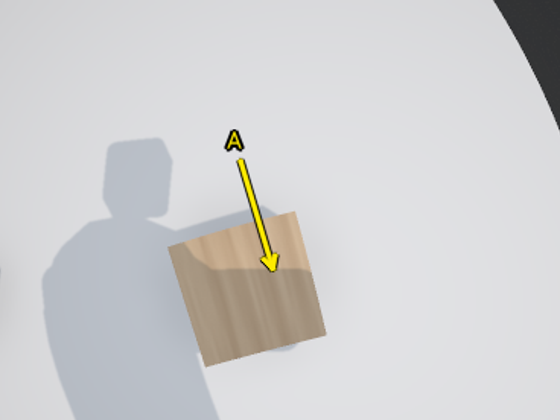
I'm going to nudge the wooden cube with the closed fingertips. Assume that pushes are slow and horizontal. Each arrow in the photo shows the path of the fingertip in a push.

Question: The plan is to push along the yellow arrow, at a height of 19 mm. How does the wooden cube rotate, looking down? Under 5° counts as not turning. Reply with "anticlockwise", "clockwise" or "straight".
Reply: clockwise
